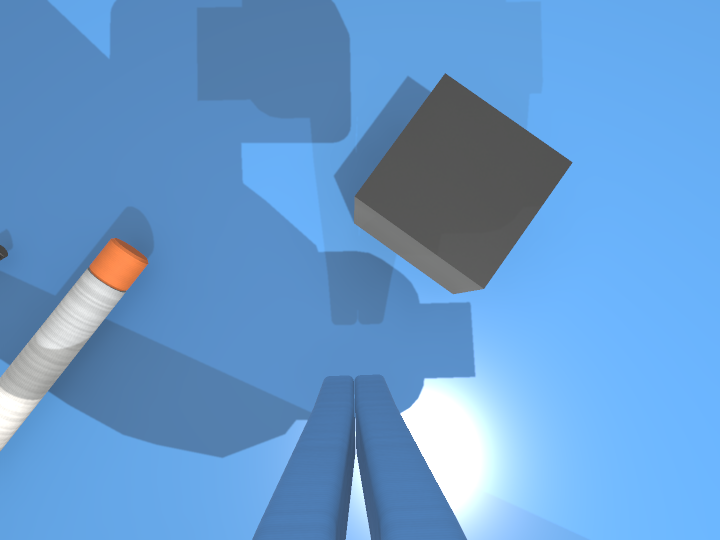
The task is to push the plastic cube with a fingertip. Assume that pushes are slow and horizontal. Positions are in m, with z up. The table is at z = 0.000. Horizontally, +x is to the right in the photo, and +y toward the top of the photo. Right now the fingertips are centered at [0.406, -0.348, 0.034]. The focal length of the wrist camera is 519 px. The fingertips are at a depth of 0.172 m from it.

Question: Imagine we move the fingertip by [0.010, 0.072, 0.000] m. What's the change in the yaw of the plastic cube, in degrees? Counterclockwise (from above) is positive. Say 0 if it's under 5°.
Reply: -33

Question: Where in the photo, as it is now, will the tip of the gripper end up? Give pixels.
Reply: [383, 188]

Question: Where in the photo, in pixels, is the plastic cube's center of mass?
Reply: [449, 196]

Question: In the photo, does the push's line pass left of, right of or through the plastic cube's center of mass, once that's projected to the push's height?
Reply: Left of it
